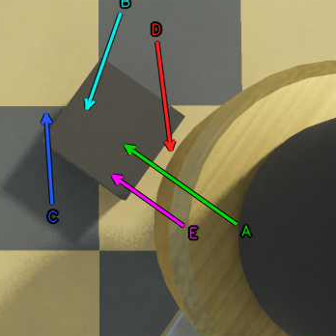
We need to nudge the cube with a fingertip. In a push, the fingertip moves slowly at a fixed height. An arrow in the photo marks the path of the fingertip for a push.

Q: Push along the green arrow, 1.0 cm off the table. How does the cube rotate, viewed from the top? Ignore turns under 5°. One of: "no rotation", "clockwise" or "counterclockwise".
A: no rotation
